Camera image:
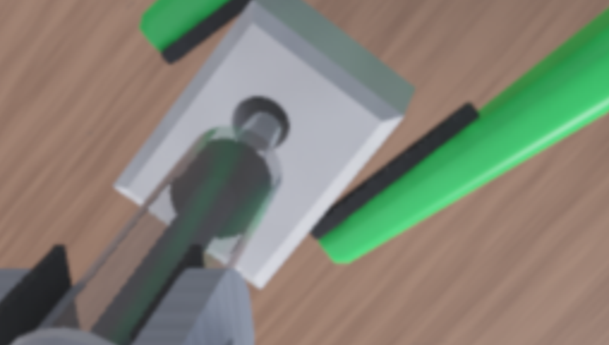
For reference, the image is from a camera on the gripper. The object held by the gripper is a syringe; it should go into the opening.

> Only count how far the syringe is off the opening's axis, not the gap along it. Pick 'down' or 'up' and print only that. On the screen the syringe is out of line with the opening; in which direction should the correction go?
down
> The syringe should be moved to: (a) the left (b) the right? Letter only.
a
